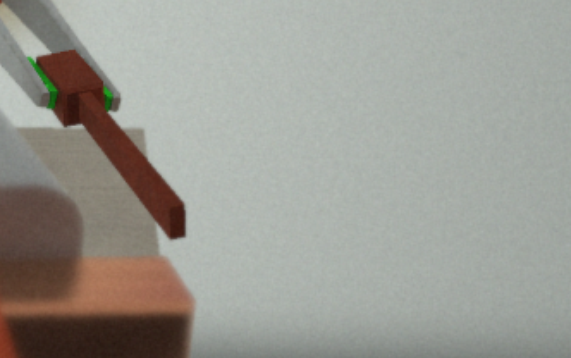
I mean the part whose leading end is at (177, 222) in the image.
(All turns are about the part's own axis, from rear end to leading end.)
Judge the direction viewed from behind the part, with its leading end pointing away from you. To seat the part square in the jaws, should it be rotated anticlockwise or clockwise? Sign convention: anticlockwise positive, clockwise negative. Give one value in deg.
16
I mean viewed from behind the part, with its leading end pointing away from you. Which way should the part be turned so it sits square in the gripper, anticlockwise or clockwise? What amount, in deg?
anticlockwise, 16°
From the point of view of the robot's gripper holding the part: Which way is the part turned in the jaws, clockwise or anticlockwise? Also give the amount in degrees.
clockwise, 16°
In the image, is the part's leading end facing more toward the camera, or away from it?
toward
